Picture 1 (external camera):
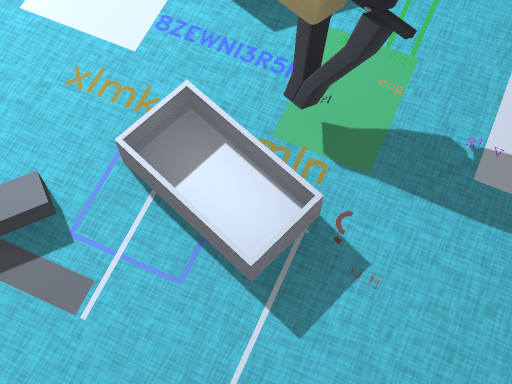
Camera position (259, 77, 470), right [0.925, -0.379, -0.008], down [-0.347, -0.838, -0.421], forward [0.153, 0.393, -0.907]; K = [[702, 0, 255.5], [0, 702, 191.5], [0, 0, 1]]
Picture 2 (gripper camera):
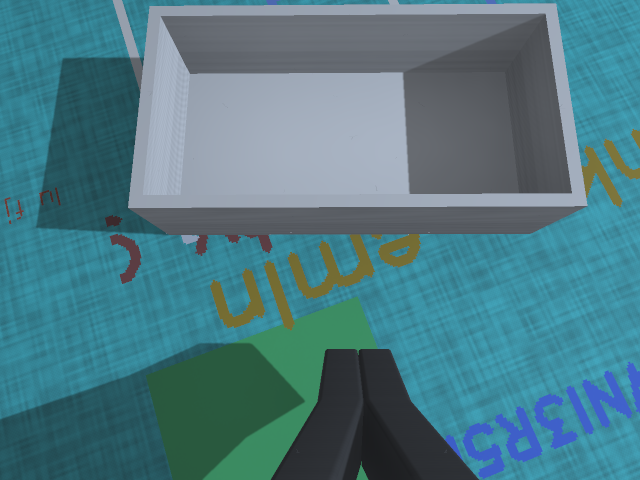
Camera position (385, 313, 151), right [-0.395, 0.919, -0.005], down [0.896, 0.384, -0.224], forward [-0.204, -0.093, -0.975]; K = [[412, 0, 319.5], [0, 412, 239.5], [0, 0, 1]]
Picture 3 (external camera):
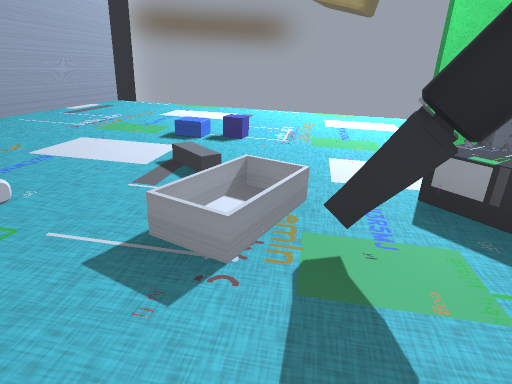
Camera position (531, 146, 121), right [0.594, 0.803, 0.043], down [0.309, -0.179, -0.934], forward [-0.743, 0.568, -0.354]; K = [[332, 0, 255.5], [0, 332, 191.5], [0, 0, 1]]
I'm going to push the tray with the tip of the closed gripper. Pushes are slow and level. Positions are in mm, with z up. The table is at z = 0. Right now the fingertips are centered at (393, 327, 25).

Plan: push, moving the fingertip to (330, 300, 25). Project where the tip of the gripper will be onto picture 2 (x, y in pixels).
(352, 158)

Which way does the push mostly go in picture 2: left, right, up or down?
up

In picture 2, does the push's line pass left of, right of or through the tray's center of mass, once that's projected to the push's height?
Through it

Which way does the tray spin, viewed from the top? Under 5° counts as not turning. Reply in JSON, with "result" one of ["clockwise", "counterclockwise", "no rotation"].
{"result": "no rotation"}
